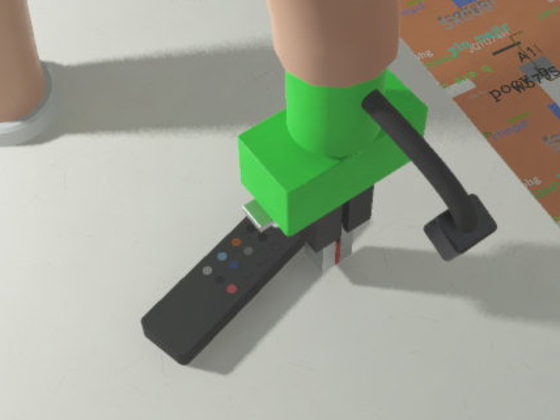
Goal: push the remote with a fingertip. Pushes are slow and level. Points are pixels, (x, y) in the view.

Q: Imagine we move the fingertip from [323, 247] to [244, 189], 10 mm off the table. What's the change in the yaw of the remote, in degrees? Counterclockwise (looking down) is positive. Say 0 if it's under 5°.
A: 43
